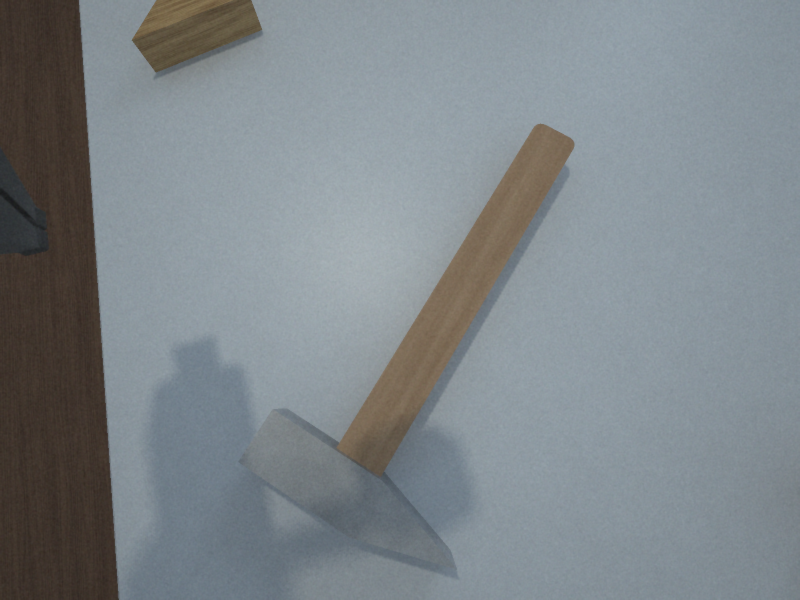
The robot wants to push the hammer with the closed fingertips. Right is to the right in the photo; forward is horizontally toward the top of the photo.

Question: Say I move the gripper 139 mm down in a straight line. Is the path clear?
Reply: Yes.
